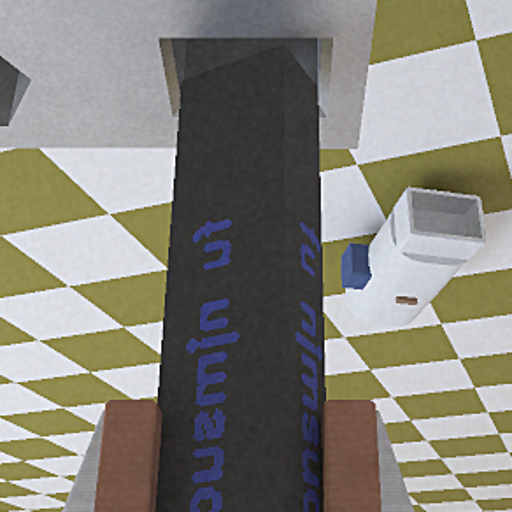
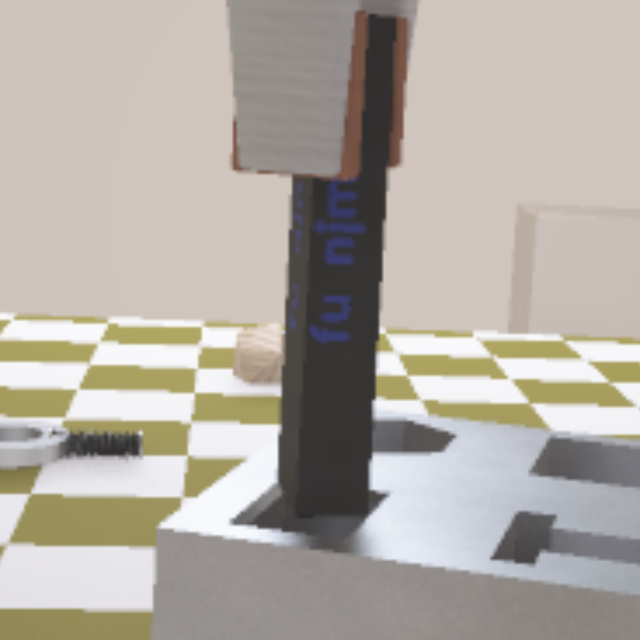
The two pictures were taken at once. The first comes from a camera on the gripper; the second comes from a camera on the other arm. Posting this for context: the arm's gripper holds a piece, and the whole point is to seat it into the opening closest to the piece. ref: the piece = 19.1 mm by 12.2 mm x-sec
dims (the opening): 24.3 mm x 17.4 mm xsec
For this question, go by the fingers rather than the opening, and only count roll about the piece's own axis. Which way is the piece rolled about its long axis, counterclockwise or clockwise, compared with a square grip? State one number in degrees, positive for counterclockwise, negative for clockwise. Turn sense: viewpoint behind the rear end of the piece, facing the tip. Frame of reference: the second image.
27.8
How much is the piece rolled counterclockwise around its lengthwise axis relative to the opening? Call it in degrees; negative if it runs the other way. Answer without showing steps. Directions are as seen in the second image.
27.8
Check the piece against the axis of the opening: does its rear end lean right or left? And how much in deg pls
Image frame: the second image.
left, 0.2 degrees
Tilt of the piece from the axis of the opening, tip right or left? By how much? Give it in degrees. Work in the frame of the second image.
right, 0.2 degrees
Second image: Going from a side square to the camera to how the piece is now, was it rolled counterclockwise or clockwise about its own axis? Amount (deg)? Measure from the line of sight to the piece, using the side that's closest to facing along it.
counterclockwise, 11.8 degrees
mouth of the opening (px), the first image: [248, 80]
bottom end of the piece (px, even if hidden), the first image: [250, 82]
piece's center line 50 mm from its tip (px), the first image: [243, 368]
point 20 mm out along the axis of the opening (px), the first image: [245, 180]
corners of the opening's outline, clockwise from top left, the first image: [169, 44], [322, 44], [318, 112], [181, 111]
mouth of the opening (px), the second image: [312, 507]
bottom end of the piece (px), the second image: [320, 499]
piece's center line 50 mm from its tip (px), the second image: [336, 208]
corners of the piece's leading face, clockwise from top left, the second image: [279, 484], [342, 483], [364, 516], [297, 517]
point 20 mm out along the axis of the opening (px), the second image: [318, 393]
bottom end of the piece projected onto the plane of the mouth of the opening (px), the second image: [320, 509]
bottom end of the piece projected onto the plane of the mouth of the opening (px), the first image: [250, 74]
